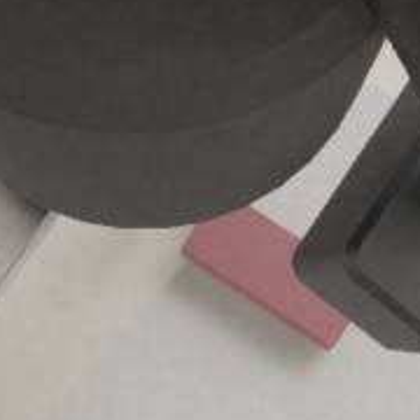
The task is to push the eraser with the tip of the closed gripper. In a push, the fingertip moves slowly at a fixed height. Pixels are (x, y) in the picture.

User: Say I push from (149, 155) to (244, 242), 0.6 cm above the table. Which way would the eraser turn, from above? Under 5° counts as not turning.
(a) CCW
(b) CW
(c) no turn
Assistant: c
